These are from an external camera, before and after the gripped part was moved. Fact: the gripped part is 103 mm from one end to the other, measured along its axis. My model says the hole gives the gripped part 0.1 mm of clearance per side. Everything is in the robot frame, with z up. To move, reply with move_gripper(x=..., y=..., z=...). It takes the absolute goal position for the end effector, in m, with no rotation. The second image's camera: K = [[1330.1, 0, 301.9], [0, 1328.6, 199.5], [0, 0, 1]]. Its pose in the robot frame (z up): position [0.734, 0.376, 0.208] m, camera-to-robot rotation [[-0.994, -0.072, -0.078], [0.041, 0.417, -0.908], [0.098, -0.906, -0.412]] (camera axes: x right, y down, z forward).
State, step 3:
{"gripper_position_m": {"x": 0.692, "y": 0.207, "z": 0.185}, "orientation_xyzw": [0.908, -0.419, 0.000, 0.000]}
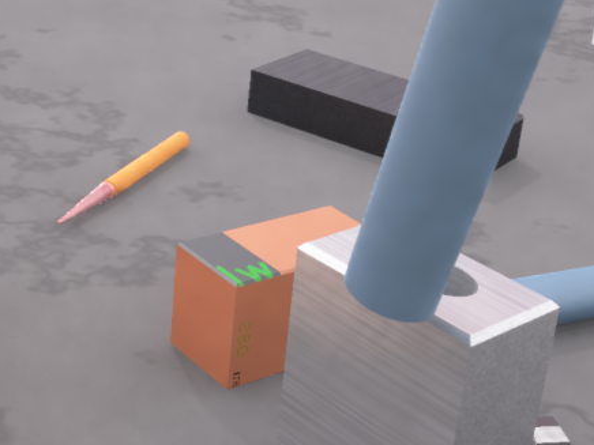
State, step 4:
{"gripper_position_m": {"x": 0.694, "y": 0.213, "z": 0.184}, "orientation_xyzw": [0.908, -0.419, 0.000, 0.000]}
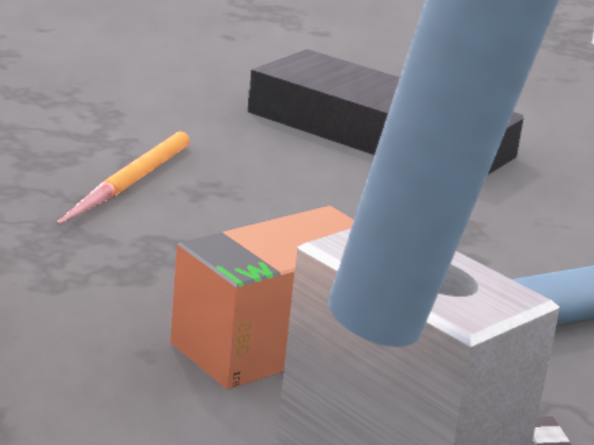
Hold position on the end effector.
move_gripper(x=0.694, y=0.213, z=0.184)

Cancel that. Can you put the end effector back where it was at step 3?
move_gripper(x=0.692, y=0.207, z=0.185)

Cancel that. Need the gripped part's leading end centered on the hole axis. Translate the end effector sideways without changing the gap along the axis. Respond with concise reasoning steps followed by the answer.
Now at {"x": 0.694, "y": 0.213, "z": 0.184}
Move by {"x": -0.014, "y": -0.022, "z": 0.000}
x: 0.694 - 0.014 = 0.680
y: 0.213 - 0.022 = 0.191
z: 0.184 + 0.000 = 0.184
So: move_gripper(x=0.680, y=0.191, z=0.184)
